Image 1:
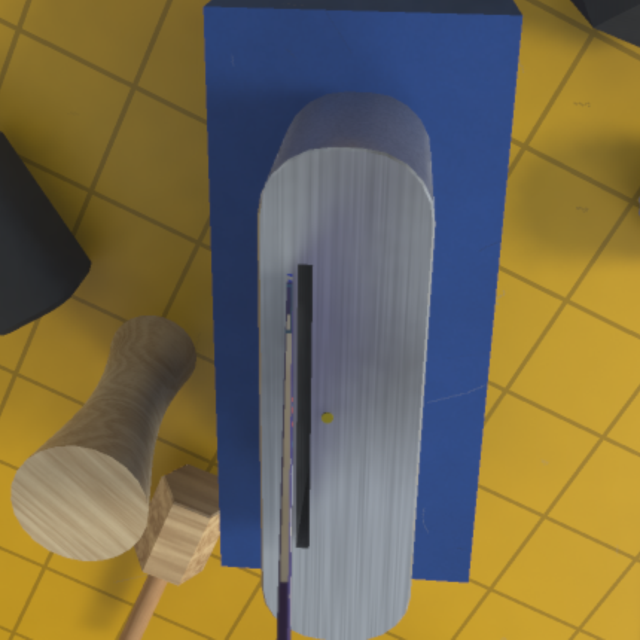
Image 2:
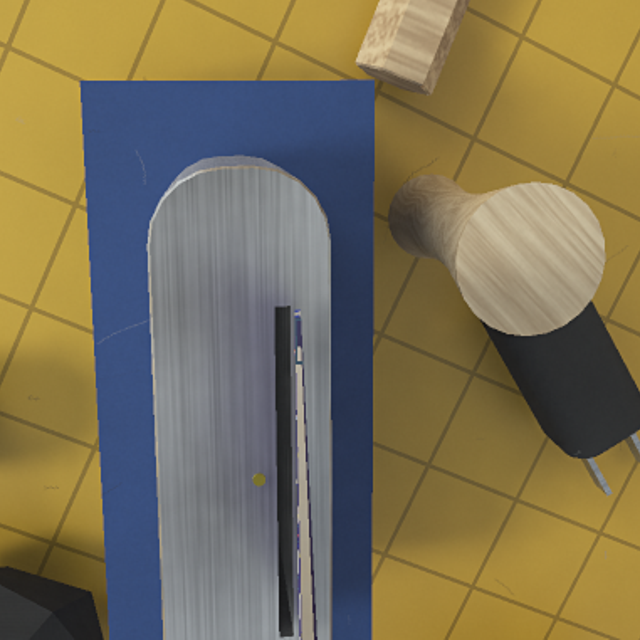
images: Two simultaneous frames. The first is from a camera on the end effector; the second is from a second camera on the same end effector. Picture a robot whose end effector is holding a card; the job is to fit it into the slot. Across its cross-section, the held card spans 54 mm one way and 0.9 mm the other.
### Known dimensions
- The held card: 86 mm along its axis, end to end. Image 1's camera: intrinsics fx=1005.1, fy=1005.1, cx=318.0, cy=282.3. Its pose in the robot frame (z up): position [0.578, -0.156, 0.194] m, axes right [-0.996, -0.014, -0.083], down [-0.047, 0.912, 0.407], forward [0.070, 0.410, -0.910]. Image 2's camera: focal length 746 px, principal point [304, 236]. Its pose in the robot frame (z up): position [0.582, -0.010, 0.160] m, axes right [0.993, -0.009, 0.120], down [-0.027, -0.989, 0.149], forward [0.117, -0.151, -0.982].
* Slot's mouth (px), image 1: [303, 415]
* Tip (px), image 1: [289, 423]
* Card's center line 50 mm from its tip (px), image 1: [286, 628]
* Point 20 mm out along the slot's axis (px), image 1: [290, 485]
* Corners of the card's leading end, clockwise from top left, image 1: [286, 281], [292, 281], [291, 549], [286, 549]
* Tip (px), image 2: [299, 475]
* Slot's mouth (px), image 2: [284, 477]
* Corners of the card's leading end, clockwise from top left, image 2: [294, 318], [300, 318], [304, 619], [298, 619]
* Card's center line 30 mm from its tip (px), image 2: [303, 605]
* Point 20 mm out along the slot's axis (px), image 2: [298, 547]
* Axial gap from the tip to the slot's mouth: 1 mm
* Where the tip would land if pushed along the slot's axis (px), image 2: [298, 471]
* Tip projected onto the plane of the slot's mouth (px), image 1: [290, 419]
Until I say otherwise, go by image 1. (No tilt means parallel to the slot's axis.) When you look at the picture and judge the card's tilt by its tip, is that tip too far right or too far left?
The tip is too far left.
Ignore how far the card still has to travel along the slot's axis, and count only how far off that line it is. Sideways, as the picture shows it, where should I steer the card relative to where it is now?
Further right
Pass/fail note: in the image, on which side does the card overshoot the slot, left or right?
Left
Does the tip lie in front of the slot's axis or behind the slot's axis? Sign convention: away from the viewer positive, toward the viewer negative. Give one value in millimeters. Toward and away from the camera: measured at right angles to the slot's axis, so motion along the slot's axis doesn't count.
+1
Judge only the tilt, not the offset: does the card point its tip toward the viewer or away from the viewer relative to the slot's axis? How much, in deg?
Away, 3 deg
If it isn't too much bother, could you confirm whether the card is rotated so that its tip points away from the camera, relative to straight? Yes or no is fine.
Yes
